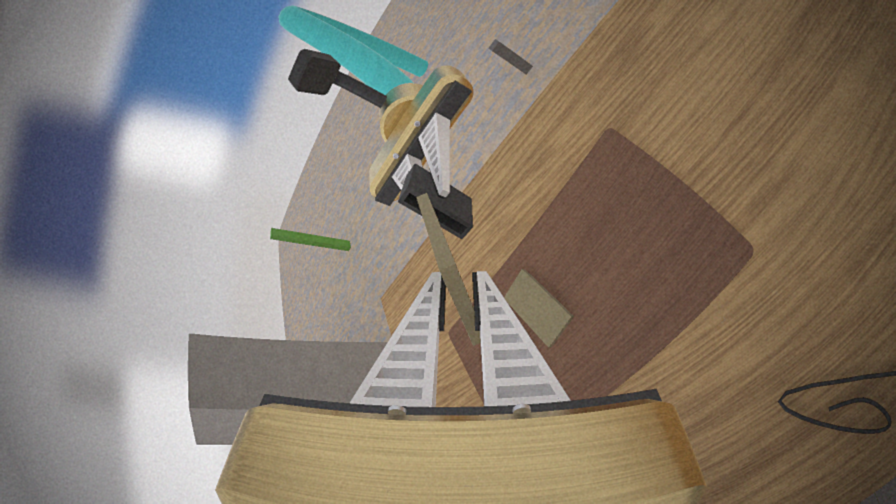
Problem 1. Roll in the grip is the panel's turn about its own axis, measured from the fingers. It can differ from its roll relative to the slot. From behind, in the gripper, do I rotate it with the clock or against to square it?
with

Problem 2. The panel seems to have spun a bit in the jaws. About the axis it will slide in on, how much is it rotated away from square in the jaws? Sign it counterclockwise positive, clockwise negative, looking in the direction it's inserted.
18°

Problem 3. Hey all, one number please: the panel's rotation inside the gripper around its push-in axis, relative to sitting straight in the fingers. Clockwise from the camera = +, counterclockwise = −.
-18°

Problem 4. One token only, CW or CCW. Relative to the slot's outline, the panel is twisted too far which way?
CW

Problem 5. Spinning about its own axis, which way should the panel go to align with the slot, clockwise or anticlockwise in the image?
It should go anticlockwise.

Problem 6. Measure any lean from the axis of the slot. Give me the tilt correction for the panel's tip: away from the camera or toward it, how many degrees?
Toward the camera, 11°

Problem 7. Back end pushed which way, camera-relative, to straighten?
Away from the camera.

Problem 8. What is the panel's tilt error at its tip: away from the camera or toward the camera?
The tip is off by 11° away from the camera.

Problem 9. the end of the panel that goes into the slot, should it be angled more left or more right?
right

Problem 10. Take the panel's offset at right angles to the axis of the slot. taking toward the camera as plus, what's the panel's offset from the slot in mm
-3.1 mm
